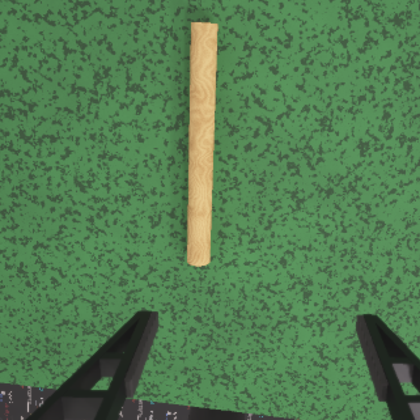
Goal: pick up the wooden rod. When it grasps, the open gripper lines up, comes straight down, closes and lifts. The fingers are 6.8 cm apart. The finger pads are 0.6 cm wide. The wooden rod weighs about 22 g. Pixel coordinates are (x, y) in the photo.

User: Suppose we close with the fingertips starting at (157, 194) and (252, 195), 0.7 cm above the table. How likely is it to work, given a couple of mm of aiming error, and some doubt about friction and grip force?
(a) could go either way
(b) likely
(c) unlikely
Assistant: b
